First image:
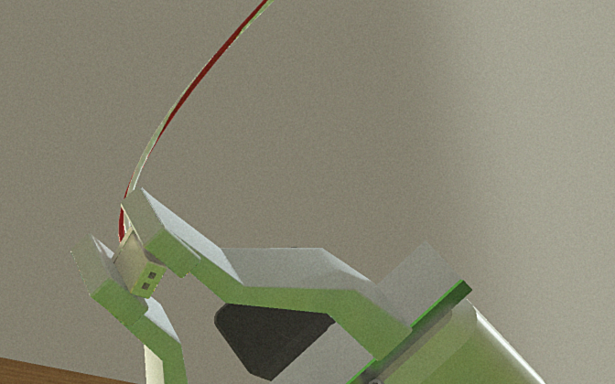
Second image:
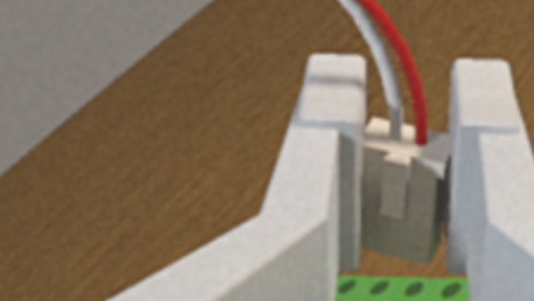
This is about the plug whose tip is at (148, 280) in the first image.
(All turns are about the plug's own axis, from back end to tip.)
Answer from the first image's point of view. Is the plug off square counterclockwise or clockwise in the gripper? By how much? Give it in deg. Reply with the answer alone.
18° counterclockwise
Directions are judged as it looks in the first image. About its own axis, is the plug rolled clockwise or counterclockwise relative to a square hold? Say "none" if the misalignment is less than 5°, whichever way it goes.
counterclockwise
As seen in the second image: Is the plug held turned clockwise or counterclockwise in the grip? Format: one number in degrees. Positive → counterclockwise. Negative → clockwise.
-18
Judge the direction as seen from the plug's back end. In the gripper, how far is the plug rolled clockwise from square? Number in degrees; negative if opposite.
18
